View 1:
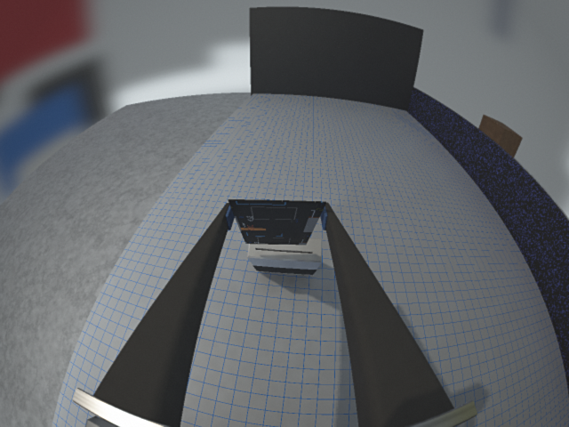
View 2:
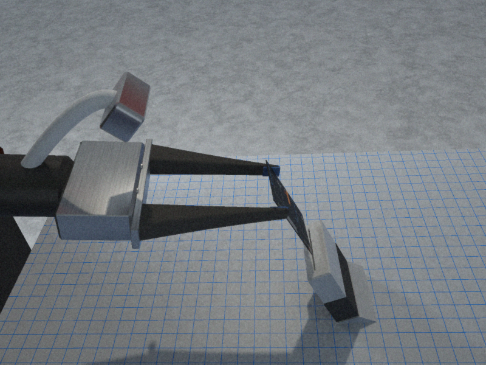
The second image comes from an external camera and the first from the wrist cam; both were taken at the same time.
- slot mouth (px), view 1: (284, 250)
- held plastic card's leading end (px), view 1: (275, 244)
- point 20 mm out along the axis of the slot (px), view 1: (283, 245)
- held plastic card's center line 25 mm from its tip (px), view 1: (276, 235)
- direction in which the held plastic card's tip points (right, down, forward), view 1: [-0.05, 0.39, 0.92]
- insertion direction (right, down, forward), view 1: [0.00, 0.39, 0.92]
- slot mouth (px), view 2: (311, 248)
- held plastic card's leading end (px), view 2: (306, 233)
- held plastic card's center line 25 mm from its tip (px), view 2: (296, 219)
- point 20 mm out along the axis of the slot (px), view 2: (303, 236)
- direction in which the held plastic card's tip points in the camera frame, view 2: [0.47, 0.63, 0.62]
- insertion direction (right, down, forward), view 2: [0.47, 0.67, 0.58]
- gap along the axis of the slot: 14.8 mm
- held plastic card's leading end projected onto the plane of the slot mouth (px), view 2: (312, 242)
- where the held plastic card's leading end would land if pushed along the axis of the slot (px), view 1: (276, 248)

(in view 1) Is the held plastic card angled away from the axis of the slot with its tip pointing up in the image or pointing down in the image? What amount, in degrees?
0°

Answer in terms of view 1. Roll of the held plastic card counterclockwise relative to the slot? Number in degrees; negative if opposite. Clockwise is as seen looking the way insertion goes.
+4

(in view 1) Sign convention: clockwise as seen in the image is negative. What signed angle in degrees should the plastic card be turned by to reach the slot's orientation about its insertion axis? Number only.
-4

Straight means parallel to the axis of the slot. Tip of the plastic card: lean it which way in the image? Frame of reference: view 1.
Right

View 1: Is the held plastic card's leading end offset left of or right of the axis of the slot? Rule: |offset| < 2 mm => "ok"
left

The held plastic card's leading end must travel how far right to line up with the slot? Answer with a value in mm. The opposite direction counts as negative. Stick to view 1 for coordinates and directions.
+7.1
